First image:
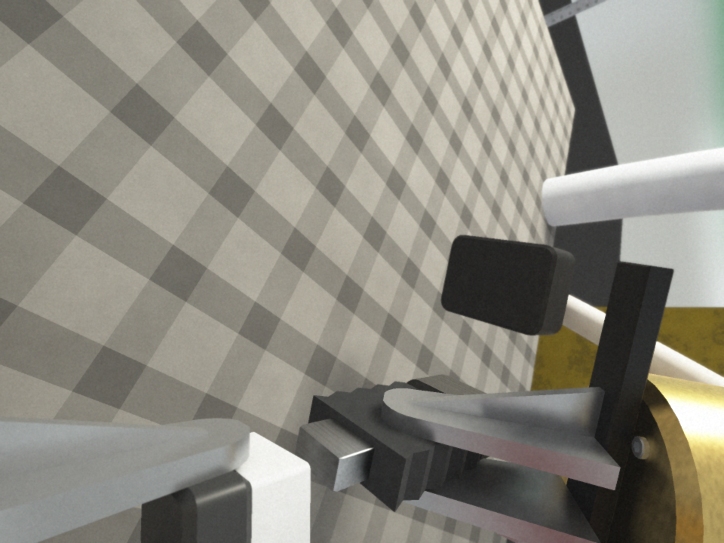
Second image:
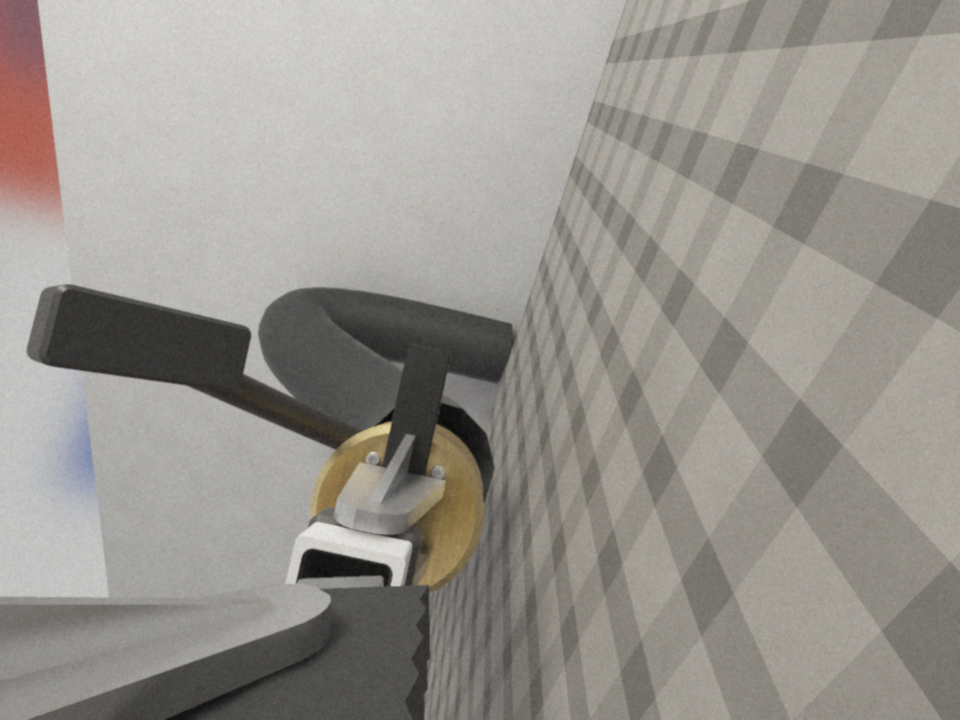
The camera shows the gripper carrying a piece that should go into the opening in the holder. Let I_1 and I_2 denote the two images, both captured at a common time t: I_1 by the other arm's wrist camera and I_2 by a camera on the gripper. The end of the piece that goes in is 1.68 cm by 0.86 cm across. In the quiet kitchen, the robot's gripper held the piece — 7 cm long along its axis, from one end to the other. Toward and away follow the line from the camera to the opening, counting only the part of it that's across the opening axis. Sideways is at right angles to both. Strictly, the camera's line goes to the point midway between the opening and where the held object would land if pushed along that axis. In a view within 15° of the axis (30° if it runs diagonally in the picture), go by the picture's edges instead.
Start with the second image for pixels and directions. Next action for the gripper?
Swing the piece's rear end 3 degrees left and 3 degrees toward the top of the picture, pivoting on its tip. Roll it 13 degrees clockwise, as seen from its rear end. Move the piece 2.8 mm left and 1.5 mm toward the bottom of the picture. Then push it straight in.
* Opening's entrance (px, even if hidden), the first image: (277, 485)
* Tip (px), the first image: (315, 457)
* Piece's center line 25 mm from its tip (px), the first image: (384, 436)
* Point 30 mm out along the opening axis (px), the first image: (376, 449)
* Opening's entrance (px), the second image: (343, 584)
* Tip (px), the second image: (342, 597)
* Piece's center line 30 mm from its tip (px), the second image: (298, 689)
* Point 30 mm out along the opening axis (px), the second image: (296, 649)
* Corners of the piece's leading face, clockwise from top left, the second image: (301, 578), (382, 575), (382, 616), (302, 619)
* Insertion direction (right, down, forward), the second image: [0.00, 0.06, 1.00]
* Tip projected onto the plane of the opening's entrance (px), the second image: (355, 577)
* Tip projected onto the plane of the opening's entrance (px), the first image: (272, 471)

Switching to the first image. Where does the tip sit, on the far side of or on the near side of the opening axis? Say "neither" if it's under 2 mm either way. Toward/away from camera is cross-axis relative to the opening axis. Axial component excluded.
neither

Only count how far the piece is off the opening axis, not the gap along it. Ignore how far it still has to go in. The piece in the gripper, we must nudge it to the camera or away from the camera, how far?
To the camera, 1.2 mm.

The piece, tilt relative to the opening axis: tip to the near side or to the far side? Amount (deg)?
Near side, 4 degrees
